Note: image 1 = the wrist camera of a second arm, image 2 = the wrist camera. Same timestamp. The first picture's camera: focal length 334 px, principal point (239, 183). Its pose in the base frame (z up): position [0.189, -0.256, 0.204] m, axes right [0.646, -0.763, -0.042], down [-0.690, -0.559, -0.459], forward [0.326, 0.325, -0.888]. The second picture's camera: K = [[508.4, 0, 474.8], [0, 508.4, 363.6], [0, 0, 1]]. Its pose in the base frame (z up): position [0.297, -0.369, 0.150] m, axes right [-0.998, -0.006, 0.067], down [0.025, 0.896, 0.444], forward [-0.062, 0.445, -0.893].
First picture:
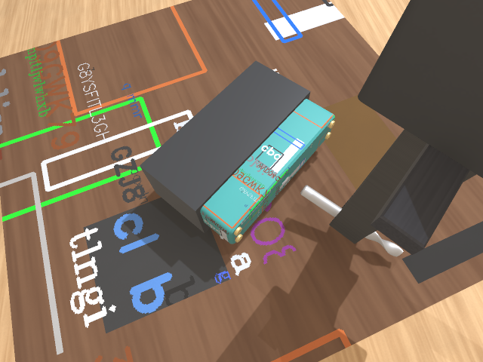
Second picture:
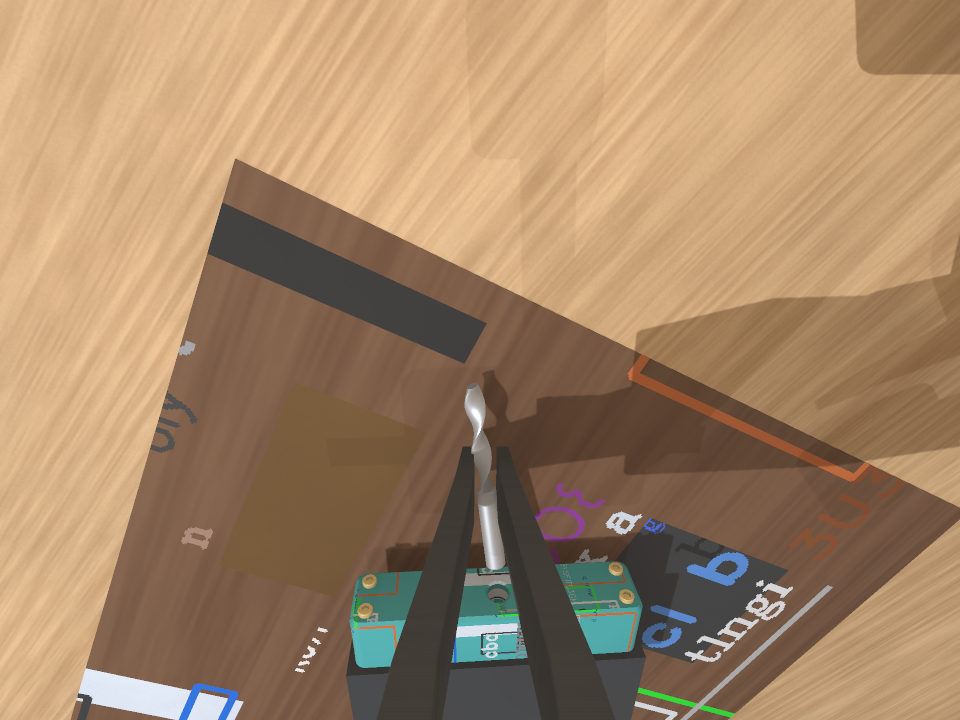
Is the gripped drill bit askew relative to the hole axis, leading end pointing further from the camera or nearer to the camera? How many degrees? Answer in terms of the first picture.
Nearer, 14 degrees
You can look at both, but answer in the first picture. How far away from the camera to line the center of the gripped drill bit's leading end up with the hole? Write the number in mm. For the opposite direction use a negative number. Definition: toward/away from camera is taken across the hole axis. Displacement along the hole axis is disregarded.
-1.7
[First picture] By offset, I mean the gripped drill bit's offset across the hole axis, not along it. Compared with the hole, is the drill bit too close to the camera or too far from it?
Too far
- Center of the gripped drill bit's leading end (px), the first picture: (302, 189)
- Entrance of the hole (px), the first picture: (286, 178)
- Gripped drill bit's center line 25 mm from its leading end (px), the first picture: (337, 212)
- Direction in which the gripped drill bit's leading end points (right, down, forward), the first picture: [-0.82, -0.56, 0.09]
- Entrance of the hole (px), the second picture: (498, 591)
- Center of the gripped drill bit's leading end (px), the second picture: (495, 565)
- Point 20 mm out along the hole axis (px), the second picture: (499, 552)
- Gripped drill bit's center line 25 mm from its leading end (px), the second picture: (487, 503)
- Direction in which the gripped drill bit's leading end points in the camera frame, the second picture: [0.12, 0.96, 0.25]
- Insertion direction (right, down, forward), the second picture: [-0.01, 0.90, 0.44]
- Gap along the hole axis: 12.3 mm
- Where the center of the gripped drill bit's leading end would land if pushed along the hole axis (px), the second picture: (495, 588)
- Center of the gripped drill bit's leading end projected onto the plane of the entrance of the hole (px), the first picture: (286, 178)
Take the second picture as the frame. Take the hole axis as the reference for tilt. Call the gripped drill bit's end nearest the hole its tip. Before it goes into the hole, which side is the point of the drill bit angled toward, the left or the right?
It's angled toward the right.
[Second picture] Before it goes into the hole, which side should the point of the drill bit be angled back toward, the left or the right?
It should be angled back toward the left.
